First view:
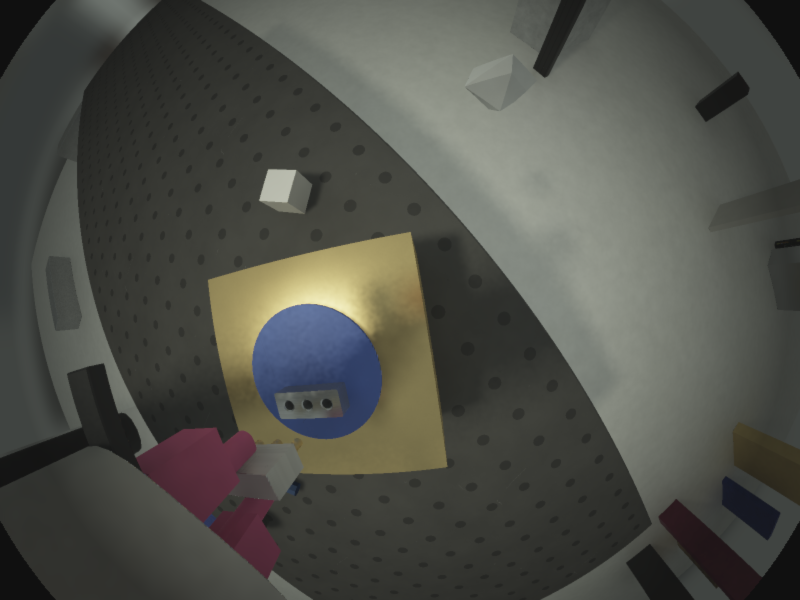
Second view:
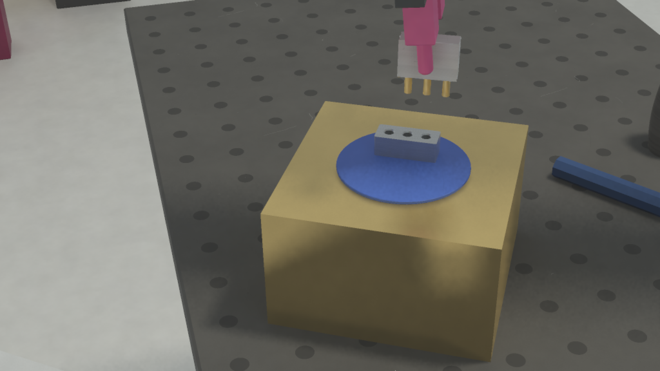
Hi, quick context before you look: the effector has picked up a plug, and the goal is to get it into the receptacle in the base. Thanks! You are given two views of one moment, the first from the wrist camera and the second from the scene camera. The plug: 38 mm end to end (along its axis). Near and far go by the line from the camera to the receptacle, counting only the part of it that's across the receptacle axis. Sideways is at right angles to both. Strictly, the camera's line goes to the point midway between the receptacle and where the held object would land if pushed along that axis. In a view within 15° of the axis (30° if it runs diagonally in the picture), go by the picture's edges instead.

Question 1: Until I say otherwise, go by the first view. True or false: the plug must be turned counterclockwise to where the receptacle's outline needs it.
False
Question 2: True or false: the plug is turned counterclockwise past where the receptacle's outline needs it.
True
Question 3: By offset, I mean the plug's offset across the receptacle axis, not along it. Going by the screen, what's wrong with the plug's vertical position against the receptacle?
It's low
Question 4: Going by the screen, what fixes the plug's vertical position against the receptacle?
Bring it higher
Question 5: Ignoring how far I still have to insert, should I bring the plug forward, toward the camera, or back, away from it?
I should bring it forward.
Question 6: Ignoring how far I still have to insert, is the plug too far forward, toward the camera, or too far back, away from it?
It's too far back.
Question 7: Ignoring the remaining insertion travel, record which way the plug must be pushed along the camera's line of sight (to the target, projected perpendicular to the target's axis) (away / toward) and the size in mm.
Toward, 14.3 mm
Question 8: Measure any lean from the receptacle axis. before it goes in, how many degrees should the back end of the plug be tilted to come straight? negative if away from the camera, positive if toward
+2°
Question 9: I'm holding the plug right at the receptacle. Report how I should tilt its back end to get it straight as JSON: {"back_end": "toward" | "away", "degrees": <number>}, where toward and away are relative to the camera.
{"back_end": "toward", "degrees": 2}
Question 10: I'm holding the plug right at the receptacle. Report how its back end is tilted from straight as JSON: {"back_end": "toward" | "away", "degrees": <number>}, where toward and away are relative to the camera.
{"back_end": "away", "degrees": 2}
